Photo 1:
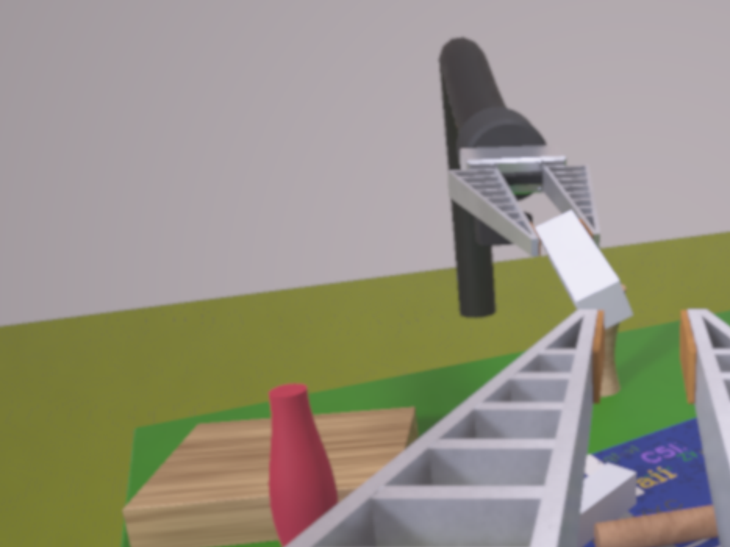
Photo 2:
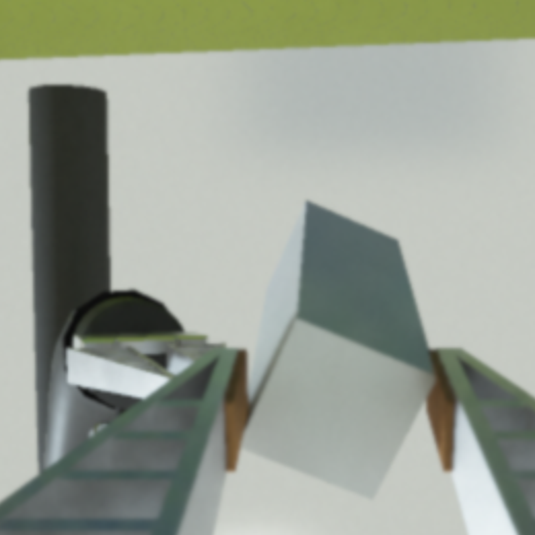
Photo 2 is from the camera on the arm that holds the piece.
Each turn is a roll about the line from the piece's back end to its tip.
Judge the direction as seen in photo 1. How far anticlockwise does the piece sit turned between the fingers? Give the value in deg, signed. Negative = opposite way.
23.8
